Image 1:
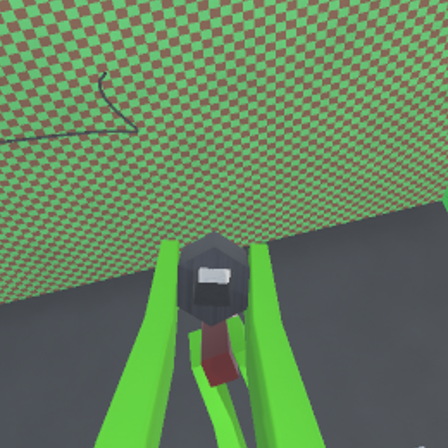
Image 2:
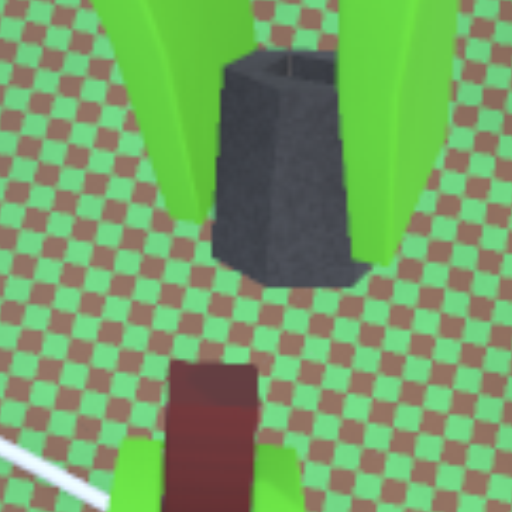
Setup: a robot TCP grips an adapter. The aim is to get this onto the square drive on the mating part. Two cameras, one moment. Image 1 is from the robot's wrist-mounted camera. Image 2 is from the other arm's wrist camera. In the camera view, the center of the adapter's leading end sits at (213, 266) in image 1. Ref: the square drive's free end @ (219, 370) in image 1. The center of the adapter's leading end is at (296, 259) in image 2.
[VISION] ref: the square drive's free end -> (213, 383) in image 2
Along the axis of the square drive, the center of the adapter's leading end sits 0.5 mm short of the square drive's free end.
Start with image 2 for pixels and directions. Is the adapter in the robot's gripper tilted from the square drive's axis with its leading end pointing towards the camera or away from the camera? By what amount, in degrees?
Towards, 2°
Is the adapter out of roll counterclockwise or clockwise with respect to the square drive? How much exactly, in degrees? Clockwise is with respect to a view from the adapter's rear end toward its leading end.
Clockwise, 24°
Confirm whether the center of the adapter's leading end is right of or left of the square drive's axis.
Right
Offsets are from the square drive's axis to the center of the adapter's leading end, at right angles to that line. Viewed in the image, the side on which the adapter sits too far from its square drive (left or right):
Right
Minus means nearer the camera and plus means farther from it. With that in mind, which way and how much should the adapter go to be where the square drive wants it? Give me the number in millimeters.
-32.4 mm
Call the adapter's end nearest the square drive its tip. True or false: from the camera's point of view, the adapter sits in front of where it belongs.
False
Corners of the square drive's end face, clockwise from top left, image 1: (199, 361), (228, 351), (239, 378), (210, 388)
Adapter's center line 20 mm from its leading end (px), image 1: (212, 284)
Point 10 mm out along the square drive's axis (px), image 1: (220, 385)
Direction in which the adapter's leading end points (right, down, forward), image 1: [0.02, -0.25, 0.97]
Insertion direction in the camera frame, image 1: [0.00, -0.29, 0.96]
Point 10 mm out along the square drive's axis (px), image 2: (218, 295)
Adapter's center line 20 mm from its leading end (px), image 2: (311, 95)
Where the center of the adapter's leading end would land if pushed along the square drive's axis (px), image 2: (296, 263)
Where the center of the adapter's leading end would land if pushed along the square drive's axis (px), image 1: (213, 265)
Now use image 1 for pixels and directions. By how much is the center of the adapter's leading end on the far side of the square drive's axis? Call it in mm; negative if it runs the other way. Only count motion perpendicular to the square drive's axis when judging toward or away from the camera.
-33.4
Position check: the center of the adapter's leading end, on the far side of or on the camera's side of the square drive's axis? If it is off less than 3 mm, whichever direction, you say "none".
Camera's side
